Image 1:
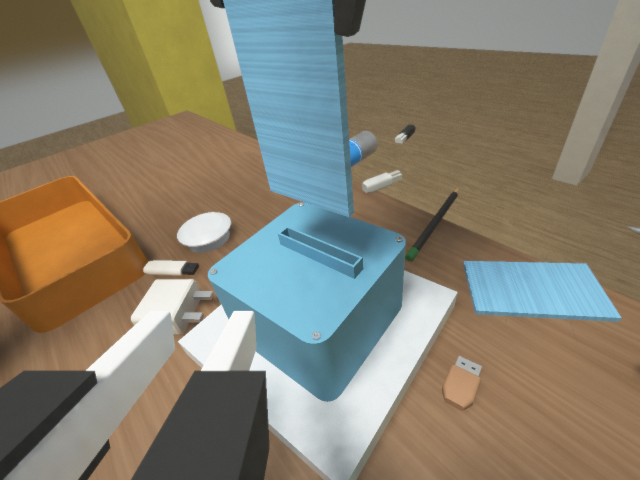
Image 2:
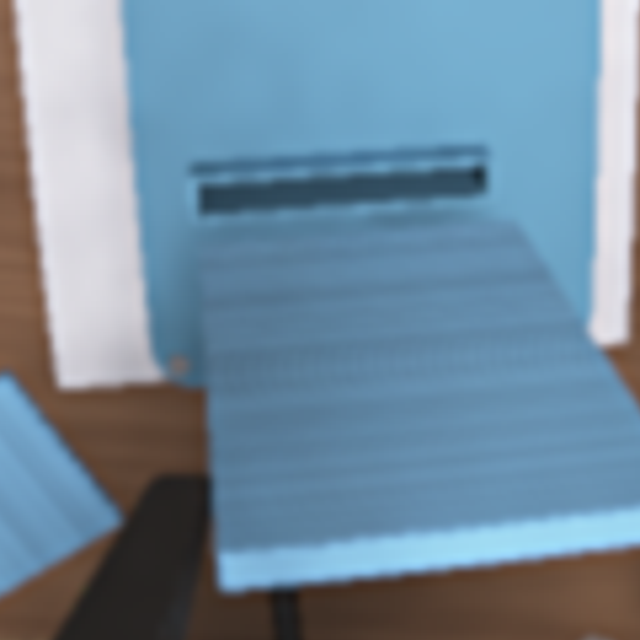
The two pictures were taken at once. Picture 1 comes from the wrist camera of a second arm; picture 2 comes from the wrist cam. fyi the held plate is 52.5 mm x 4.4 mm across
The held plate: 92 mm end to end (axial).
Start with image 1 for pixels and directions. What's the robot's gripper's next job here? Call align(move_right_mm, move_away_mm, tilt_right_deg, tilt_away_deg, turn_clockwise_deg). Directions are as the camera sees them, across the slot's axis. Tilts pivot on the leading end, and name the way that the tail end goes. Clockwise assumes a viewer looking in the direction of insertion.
align(0.4, 1.5, 0, 0, 1)
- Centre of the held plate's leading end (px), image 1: (309, 201)
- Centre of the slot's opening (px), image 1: (317, 244)
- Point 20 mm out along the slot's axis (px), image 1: (312, 217)
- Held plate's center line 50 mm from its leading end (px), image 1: (292, 102)
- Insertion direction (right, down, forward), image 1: [0.12, 0.77, 0.63]
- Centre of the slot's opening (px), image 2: (343, 190)
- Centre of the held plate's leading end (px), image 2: (359, 243)
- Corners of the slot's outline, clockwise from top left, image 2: (195, 184), (487, 164), (487, 196), (198, 216)
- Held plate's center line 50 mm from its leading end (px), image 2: (406, 377)
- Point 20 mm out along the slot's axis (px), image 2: (356, 227)
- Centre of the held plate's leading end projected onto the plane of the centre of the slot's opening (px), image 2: (339, 183)
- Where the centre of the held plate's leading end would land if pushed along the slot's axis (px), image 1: (316, 246)
